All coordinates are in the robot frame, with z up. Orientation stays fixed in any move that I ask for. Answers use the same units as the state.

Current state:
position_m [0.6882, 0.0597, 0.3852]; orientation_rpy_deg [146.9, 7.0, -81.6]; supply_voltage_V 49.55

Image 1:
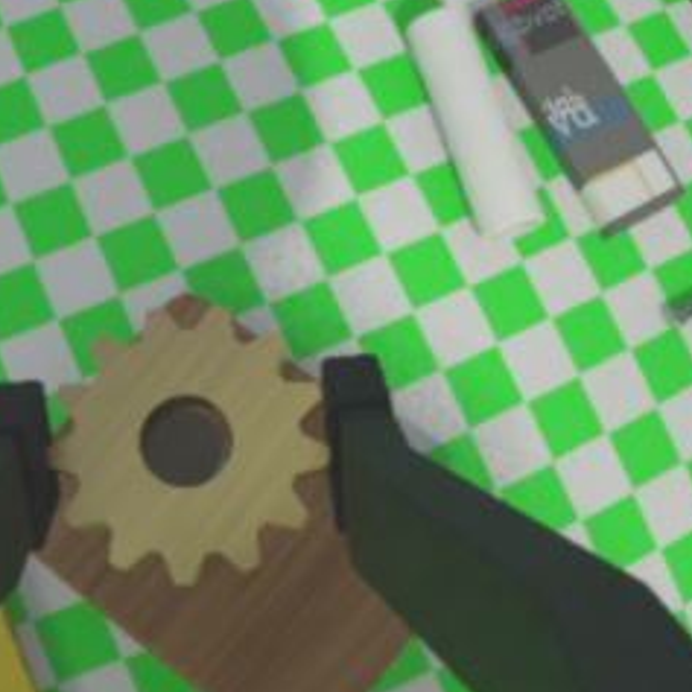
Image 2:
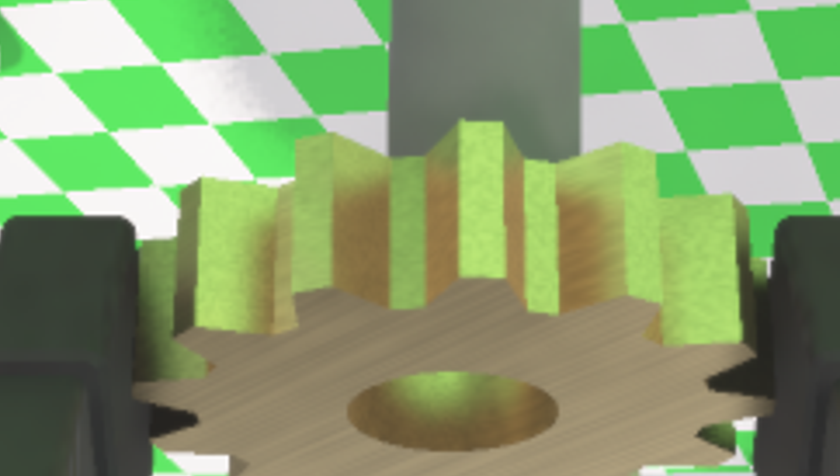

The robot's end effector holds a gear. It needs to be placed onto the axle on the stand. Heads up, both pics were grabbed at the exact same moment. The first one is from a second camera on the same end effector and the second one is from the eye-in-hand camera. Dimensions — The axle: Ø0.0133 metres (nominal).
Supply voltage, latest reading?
49.55 V
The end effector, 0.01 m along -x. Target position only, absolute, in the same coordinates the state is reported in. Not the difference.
[0.6782, 0.0597, 0.3852]
